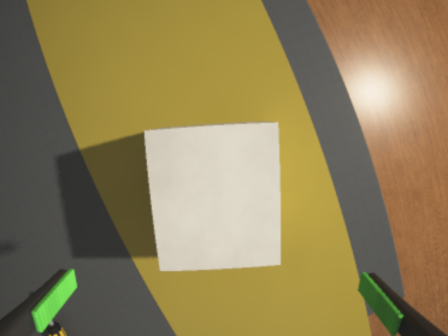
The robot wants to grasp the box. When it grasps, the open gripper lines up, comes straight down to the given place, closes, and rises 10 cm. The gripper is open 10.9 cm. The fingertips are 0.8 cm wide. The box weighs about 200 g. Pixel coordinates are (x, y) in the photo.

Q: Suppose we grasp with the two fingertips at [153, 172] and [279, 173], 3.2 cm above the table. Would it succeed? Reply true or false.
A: true
